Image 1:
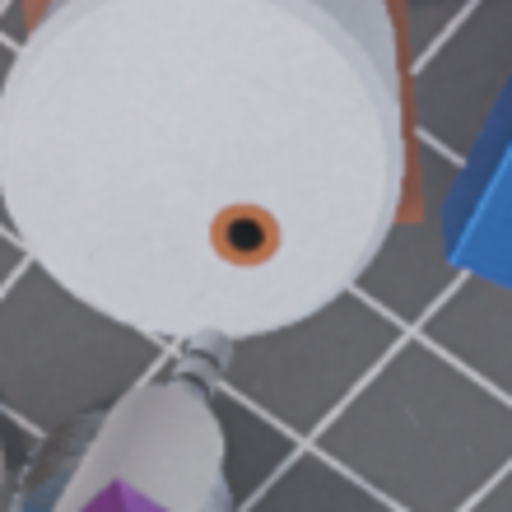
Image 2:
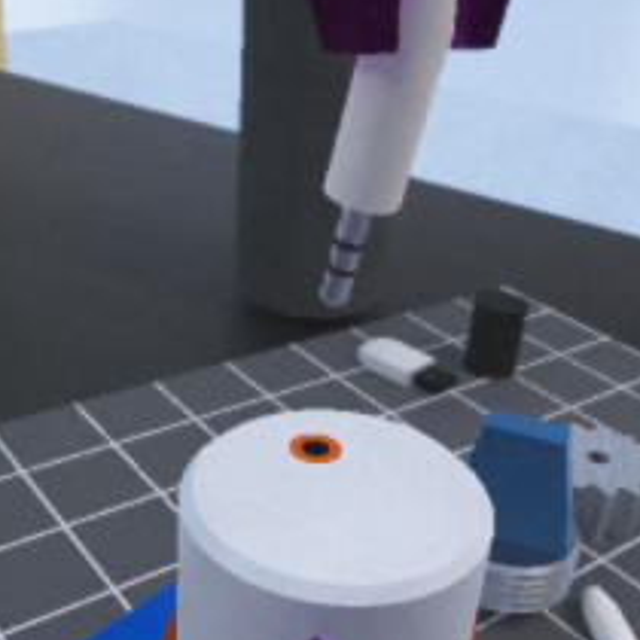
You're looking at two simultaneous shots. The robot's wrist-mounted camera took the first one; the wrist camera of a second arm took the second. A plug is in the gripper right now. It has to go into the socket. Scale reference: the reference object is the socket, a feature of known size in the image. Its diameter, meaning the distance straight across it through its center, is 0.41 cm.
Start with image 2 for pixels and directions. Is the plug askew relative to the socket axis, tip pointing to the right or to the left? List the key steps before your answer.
Tip at [332, 300]
30 mm back along its center line: [401, 59]
If it were straight, that would be at [356, 48]
The difference has a component of 45.0 px to the right
At about 9.33 px/mm, that's 45.0 / 9.33 = 4.8 mm
Its rear end leans asin(4.8 / 30) = 9° that way, so its tip points to the left
=> Left
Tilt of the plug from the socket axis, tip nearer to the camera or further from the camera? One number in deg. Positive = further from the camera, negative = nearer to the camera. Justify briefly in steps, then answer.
If it were straight, the plug would be seen about 66° from end-on
It's seen about 63° from end-on
Its rear end leans 66 - 63 = 3° nearer to the camera, so its tip points further from the camera
=> 3
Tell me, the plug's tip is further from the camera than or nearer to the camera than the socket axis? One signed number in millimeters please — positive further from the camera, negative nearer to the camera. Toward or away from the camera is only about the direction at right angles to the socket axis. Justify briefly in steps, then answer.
Image 2: tip at [332, 300], socket at [315, 448]
Image 1: tip at [214, 342], socket at [245, 234]
Let g be the gap along the axis, d the offset away from image 2's camera, and s the offset to the right in image 2
s ≈ 0.3 mm
In image 2 it looks 18.2 mm out along the axis: 0.84 g + 0.55 d = 18.2
In image 1 it looks 9.2 mm out along the axis: 0.48 g + 0.82 d + 0.31 s = 9.2
Solving: g = 23.3 mm, d = -2.6 mm
=> -2.6
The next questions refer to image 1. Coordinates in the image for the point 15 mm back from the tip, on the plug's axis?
[161, 445]
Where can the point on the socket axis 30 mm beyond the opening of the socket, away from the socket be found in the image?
[218, 414]
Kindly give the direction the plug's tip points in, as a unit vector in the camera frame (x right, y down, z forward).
[0.28, -0.27, 0.92]
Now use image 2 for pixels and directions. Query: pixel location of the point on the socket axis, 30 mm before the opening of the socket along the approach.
[335, 243]
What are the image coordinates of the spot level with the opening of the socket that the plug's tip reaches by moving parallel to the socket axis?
[316, 459]
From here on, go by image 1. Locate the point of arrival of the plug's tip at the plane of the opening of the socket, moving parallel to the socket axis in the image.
[236, 211]
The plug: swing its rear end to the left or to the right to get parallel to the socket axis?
Right
